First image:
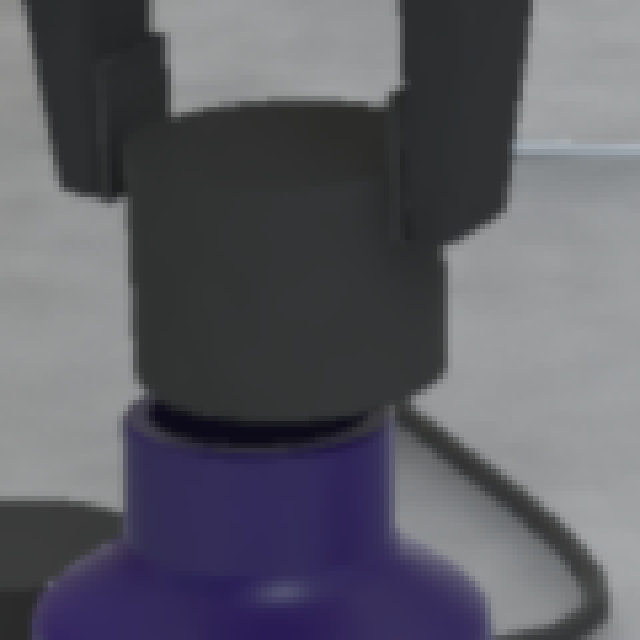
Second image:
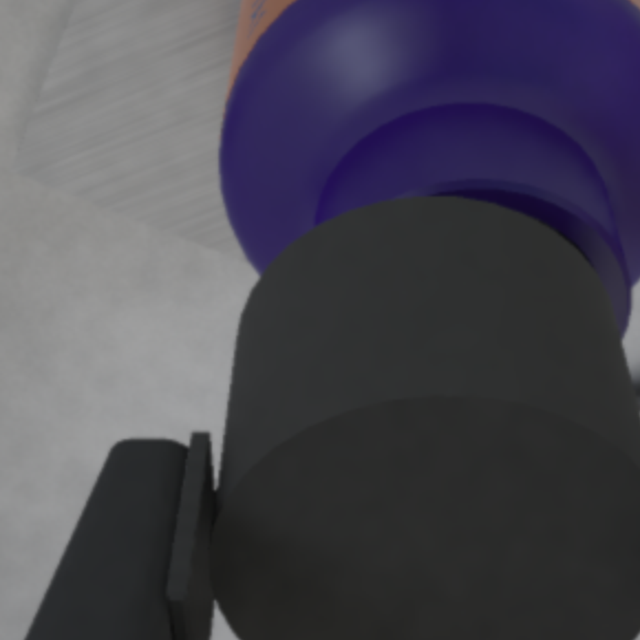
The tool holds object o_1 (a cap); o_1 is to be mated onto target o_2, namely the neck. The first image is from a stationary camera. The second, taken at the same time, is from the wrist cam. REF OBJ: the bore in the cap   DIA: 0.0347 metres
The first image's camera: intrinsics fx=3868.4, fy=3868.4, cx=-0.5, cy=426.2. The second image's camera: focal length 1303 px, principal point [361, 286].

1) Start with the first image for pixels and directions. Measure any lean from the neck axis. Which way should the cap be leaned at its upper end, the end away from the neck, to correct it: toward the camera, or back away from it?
Back away from it
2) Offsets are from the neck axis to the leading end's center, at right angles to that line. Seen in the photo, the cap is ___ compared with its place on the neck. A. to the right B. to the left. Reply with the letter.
A
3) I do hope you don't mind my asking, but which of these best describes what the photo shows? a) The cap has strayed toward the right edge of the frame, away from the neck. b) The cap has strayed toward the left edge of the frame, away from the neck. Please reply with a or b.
a
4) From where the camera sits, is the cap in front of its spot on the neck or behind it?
in front
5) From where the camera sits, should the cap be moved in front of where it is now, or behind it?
behind
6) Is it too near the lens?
Yes
